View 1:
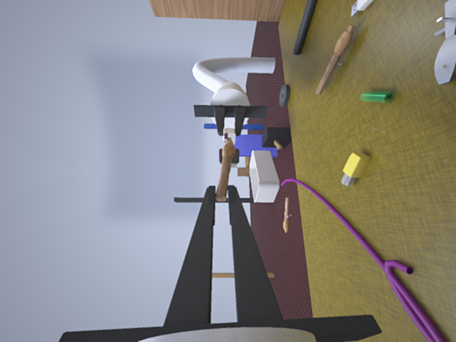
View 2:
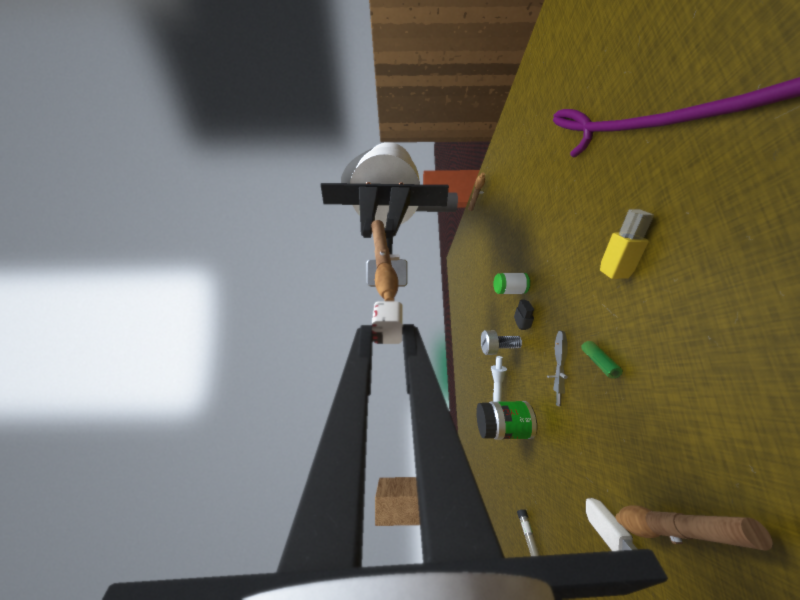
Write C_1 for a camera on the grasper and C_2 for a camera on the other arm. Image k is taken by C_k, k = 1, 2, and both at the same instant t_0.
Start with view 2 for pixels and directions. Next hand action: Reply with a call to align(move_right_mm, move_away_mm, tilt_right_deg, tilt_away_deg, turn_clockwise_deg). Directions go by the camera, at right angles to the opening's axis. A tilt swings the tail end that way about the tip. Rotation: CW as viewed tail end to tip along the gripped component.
align(-1.0, -3.4, 9, 8, 0)

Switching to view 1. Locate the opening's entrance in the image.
[229, 139]

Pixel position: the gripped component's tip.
[230, 142]

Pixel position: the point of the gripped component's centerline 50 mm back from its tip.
[225, 170]

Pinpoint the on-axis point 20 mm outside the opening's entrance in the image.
[230, 146]

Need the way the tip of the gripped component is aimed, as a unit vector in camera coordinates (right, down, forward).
[0.11, -0.71, 0.69]

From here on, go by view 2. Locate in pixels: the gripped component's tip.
[389, 300]

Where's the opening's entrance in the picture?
[387, 311]

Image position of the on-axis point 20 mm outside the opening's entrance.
[388, 290]

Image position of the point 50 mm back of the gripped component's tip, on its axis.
[381, 251]

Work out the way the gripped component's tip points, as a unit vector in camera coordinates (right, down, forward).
[0.14, 0.71, -0.69]

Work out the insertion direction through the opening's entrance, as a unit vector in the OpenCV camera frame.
[-0.01, 0.61, -0.79]

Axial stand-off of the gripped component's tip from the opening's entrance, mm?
13.8 mm

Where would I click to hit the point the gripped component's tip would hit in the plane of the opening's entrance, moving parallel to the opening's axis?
[388, 315]

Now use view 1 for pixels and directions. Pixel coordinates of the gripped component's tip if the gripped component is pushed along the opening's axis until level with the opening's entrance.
[229, 137]

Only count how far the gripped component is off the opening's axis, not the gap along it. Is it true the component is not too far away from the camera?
Yes

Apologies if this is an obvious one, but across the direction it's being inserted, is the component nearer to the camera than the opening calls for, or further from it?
nearer
